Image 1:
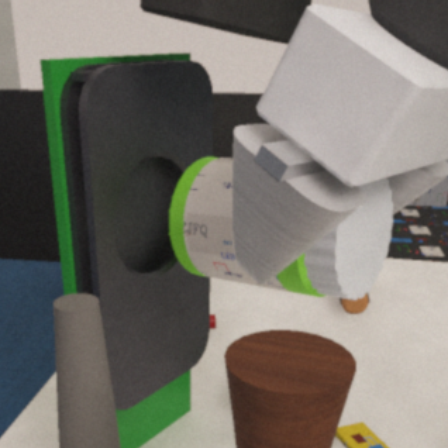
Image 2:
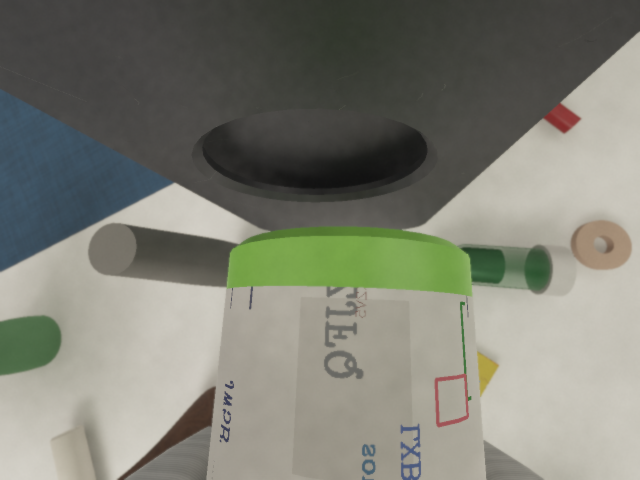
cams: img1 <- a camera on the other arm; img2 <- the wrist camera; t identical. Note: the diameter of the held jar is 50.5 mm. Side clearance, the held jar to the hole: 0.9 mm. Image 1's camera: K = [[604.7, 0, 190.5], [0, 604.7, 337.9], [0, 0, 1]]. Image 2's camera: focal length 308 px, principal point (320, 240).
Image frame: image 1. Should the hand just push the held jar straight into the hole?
No. Tilt the held jar's rear end 4.5 degrees down in the image and 3.3 degrees away from the camera, pivoting on its leading end. Move the held jar 4.4 mm down in the image and 6.2 mm toward the camera. Then guide it straight in.
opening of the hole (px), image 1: (158, 217)
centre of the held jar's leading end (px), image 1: (204, 217)
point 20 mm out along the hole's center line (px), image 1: (193, 225)
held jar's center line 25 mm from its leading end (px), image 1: (251, 222)
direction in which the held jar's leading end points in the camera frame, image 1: [-0.77, -0.21, 0.60]
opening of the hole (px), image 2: (315, 172)
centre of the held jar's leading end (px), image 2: (346, 253)
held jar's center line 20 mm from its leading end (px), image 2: (344, 346)
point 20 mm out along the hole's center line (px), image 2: (315, 253)
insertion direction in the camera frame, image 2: [0.00, -0.99, 0.14]
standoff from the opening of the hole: 20.3 mm
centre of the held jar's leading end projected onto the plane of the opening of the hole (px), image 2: (345, 168)
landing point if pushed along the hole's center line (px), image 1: (168, 209)
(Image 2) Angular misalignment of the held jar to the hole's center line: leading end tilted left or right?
right
